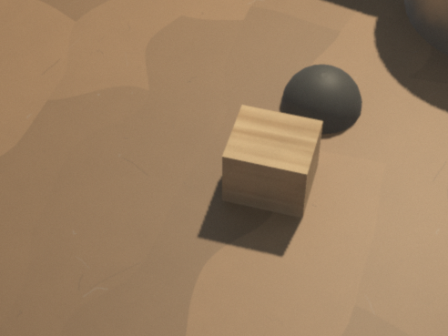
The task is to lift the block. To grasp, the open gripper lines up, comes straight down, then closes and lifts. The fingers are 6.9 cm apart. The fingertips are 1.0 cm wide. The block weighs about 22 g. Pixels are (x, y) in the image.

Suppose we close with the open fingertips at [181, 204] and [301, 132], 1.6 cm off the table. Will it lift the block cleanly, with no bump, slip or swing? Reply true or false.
true
